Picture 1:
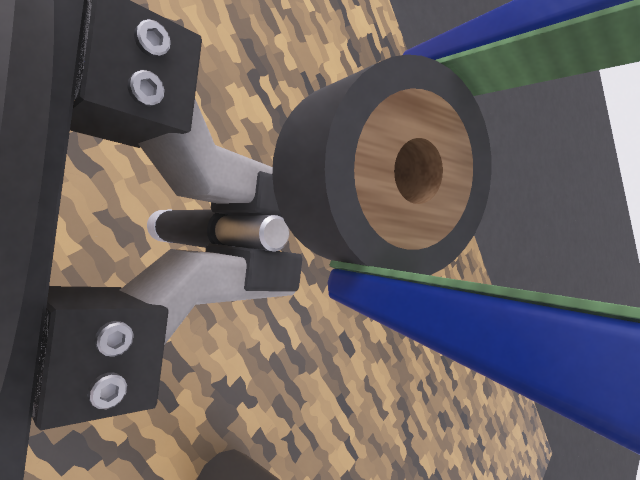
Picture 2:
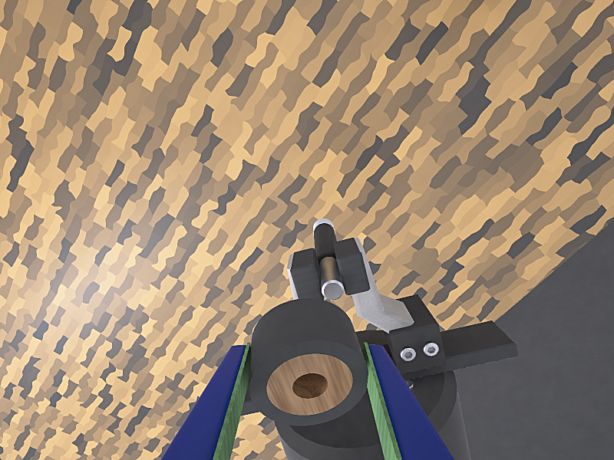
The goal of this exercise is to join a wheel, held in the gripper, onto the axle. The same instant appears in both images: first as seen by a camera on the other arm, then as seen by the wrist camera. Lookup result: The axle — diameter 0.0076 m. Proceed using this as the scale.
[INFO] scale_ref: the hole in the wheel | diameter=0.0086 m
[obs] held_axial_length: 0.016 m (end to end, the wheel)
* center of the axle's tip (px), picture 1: [276, 233]
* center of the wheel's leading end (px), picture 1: [350, 175]
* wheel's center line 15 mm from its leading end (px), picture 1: [414, 171]
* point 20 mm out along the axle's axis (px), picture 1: [342, 237]
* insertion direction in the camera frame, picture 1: [-0.64, -0.05, 0.77]
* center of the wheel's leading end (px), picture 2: [303, 338]
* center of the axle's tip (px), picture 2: [332, 291]
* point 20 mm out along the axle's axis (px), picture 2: [338, 324]
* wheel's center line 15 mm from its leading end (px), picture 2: [309, 382]
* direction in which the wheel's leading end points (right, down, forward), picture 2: [-0.11, -0.43, 0.89]
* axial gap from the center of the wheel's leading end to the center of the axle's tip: 21.3 mm
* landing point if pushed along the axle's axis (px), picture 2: [303, 300]
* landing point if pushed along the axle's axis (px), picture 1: [279, 183]
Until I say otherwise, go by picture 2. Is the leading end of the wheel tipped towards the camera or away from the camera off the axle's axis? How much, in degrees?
towards, 8 deg
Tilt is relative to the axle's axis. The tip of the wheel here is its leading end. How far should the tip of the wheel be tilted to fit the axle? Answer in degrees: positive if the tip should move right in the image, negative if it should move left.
+6°
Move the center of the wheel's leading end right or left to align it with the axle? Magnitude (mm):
right, 10.0 mm
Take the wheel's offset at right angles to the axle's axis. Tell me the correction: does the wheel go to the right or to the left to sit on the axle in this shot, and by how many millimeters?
To the right, 10.0 millimeters
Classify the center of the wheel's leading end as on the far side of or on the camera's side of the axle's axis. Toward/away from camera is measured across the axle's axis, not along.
far side
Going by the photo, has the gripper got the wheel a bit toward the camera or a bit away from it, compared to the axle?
A bit away from the camera, 2.8 mm.
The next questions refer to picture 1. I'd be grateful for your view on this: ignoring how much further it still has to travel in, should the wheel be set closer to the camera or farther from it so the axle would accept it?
closer
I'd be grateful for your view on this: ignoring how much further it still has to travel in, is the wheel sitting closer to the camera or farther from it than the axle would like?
farther
